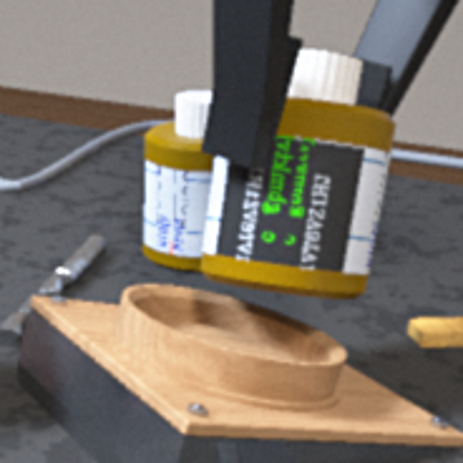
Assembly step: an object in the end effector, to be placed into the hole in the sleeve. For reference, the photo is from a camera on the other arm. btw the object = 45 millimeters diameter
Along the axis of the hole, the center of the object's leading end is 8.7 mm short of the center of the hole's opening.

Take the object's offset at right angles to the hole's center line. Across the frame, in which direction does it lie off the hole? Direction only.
right
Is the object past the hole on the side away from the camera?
Yes
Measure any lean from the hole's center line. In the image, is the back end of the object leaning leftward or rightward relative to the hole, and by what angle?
Leftward, 8°
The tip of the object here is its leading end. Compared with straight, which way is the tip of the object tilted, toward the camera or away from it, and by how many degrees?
Toward the camera, 7°
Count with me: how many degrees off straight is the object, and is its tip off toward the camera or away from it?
7 degrees, toward the camera.
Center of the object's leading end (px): (280,287)
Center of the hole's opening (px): (234,322)
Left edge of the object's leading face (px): (206,277)
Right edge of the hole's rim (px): (333,350)
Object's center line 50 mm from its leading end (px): (312,93)
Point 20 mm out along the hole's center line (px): (256,247)
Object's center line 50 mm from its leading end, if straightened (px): (339,97)
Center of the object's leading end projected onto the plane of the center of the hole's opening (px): (271,318)
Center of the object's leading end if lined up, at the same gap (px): (244,290)
